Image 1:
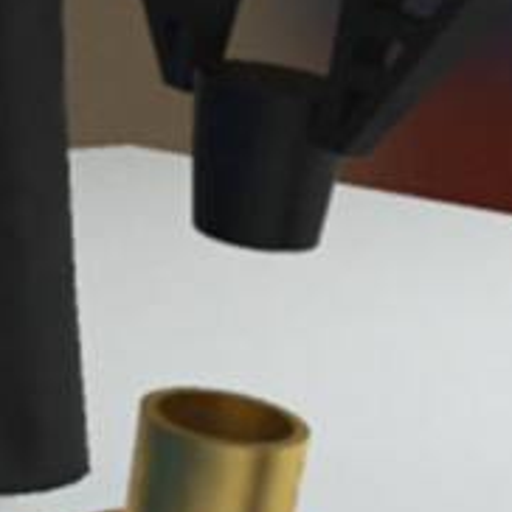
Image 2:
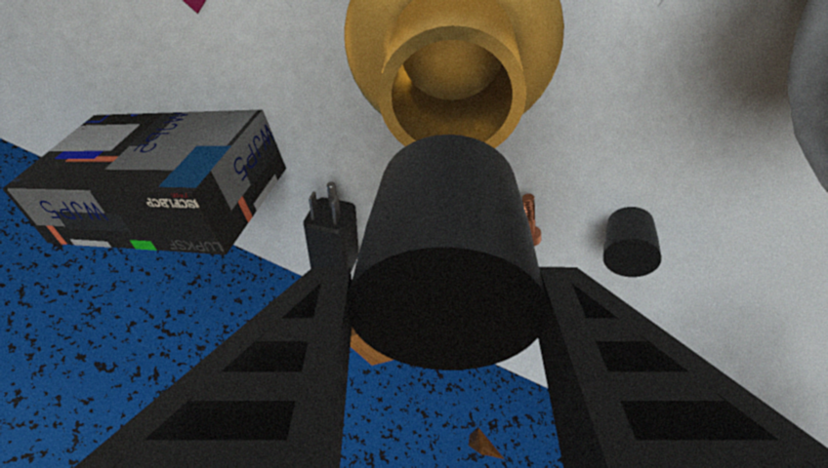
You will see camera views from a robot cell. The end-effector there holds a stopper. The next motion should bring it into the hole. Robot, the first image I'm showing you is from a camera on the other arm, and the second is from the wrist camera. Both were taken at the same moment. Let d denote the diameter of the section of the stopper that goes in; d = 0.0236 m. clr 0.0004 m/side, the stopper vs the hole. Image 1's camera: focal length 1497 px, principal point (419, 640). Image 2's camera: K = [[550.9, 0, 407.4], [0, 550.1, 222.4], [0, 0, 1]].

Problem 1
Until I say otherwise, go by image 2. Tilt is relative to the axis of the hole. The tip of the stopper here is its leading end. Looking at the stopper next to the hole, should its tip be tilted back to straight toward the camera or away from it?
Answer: Its tip should be tilted back away from the camera.

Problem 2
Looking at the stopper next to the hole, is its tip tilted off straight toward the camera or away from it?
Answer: Its tip is tilted off toward the camera.
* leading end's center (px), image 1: (256, 232)
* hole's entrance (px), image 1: (226, 416)
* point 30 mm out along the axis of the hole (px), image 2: (450, 184)
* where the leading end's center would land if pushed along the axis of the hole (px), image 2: (450, 98)
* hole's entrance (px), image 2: (451, 99)
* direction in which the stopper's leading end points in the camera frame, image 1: [-0.18, 0.85, 0.50]

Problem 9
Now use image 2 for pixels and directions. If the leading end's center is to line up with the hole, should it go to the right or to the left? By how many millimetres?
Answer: right, 0.3 mm

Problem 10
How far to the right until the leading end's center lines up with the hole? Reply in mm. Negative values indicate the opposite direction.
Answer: 0.3
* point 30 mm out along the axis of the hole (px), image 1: (254, 245)
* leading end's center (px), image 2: (448, 190)
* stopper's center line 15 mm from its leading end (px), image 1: (267, 140)
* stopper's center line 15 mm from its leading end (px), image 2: (446, 260)

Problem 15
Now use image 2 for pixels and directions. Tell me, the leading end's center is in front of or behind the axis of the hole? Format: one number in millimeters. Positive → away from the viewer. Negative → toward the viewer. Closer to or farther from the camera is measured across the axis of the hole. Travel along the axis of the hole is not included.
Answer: -0.2
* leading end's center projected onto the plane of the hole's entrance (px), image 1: (225, 415)
